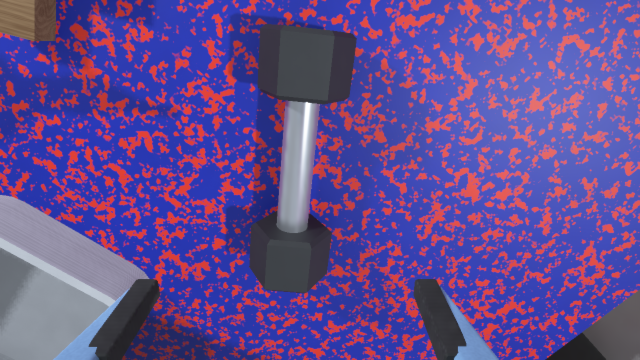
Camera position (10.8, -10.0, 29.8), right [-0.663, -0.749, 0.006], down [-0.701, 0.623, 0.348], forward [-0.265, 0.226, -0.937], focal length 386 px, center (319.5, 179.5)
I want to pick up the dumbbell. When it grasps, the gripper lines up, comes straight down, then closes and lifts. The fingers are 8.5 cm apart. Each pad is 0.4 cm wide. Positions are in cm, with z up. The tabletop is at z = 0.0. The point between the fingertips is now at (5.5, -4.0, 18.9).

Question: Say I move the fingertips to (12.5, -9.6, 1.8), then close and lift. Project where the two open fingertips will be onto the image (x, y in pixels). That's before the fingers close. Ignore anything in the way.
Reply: (231, 20) and (358, 20)

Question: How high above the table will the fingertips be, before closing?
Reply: 1.8 cm

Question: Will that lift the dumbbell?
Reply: No.
